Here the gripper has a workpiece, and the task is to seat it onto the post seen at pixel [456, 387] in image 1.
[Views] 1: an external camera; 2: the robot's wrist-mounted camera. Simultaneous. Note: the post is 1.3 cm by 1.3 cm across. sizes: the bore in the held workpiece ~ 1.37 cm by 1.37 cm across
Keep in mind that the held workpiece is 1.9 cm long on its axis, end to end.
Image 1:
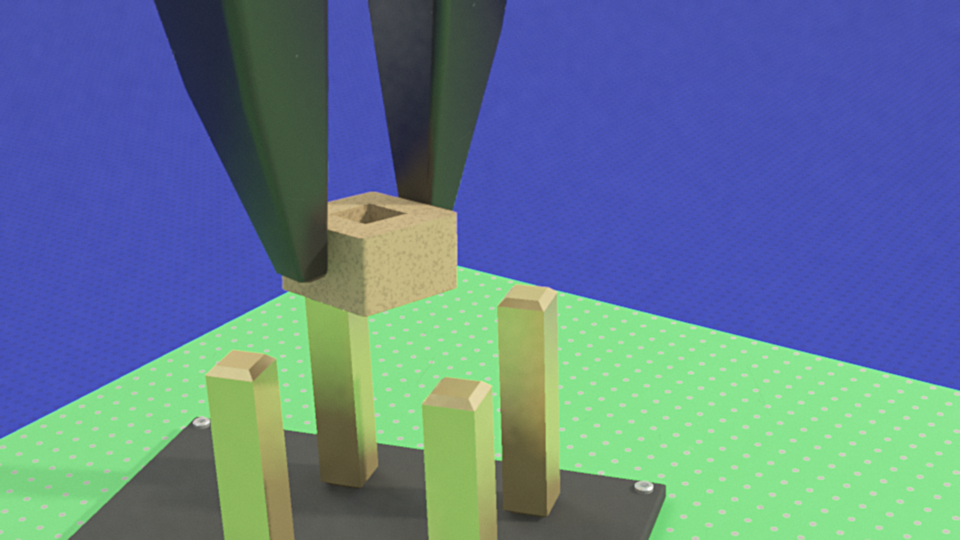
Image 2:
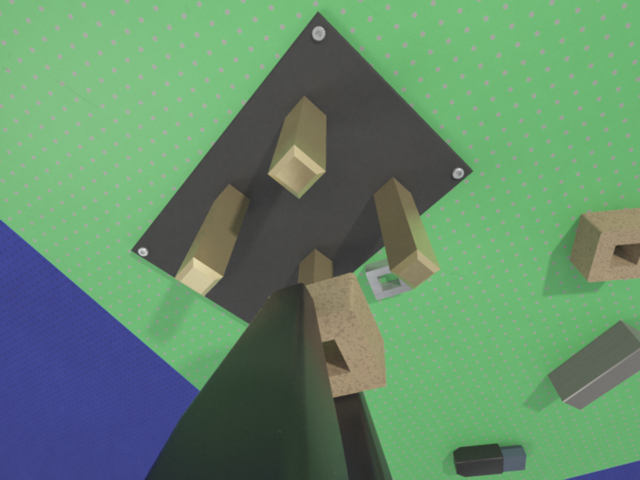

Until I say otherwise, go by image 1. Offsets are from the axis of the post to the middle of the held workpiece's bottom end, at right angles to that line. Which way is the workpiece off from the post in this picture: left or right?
left
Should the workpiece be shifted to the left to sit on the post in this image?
No
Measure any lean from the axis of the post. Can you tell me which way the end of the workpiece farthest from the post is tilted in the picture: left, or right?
Right
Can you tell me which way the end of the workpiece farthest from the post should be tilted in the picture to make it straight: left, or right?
Left
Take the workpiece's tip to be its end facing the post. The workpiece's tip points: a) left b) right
a
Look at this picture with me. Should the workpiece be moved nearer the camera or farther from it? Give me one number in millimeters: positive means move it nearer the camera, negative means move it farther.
+27.1 mm
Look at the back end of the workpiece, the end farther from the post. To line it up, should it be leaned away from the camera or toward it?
Toward it
